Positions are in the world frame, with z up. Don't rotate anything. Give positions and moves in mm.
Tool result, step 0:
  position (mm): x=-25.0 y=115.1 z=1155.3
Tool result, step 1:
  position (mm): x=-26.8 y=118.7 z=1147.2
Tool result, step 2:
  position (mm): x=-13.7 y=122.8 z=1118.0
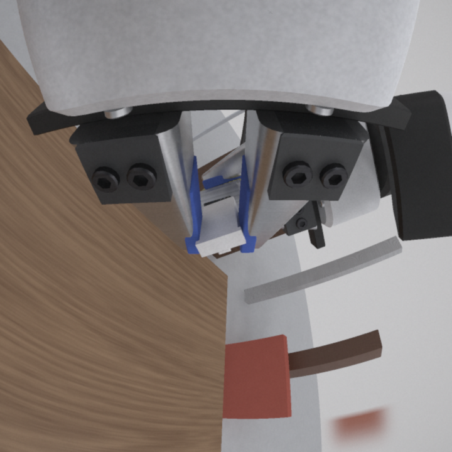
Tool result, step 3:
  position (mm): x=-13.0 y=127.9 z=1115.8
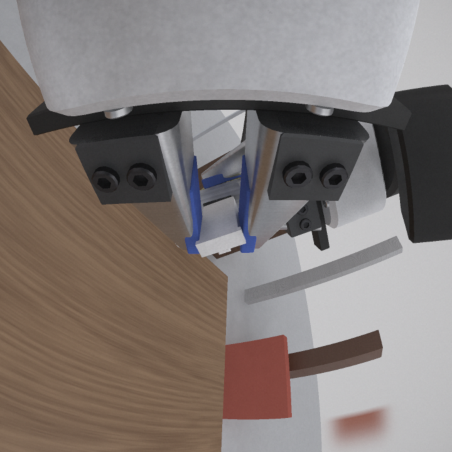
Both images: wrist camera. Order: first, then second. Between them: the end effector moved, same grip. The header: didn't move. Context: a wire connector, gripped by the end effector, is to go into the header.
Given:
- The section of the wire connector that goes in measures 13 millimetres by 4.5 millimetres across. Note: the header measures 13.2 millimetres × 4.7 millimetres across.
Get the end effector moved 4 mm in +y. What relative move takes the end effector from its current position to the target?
x=0.0 y=4.0 z=0.0
